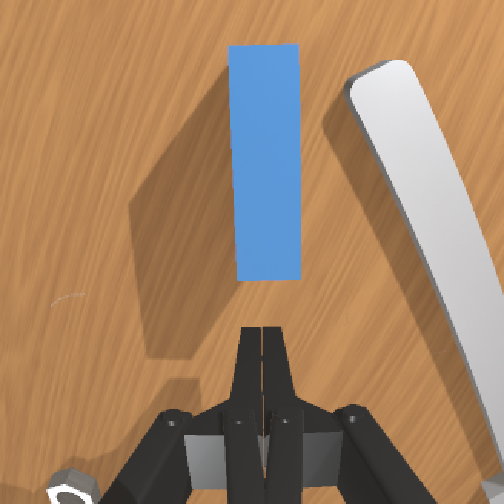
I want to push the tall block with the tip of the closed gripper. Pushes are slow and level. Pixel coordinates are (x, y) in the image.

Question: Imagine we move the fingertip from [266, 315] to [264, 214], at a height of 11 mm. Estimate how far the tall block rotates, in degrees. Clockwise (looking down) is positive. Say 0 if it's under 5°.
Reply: 0
